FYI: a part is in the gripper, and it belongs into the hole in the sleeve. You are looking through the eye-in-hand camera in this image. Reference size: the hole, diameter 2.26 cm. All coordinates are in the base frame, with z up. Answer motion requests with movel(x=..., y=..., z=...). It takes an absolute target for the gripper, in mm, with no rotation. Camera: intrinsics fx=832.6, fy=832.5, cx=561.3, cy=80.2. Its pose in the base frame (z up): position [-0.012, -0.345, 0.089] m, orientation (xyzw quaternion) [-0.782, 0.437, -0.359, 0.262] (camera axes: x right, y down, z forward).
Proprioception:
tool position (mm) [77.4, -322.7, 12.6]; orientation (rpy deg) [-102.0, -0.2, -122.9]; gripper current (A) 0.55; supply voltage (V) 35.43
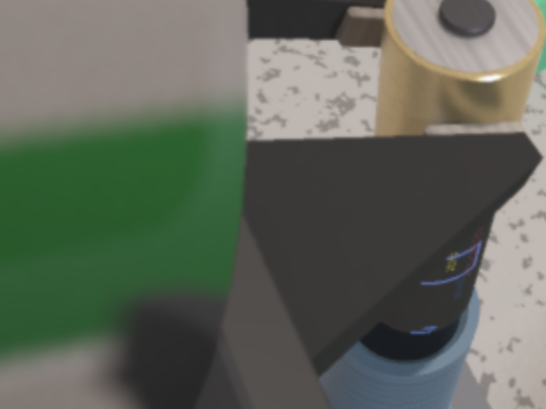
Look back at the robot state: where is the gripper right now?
[77.4, -322.7, 12.6]
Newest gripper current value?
0.55 A
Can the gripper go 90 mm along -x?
movel(x=-12.6, y=-322.7, z=12.6)
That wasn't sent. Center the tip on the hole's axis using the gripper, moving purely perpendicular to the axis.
movel(x=78.5, y=-321.0, z=12.6)
